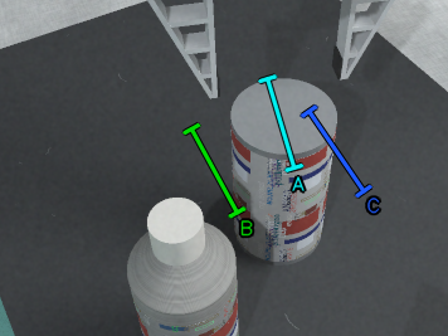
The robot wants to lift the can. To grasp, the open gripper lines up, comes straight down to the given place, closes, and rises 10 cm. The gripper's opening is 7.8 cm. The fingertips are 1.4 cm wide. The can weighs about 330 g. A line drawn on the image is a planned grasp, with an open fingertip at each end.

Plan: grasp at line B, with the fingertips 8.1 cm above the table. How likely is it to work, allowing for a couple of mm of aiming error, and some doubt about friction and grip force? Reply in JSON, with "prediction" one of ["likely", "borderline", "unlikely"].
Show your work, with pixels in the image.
Open fingertips: (191, 128) and (237, 212)
Way in: clear.
Between the pads: nothing. They close 0.5 cm to the side of it.
Answer: {"prediction": "unlikely"}
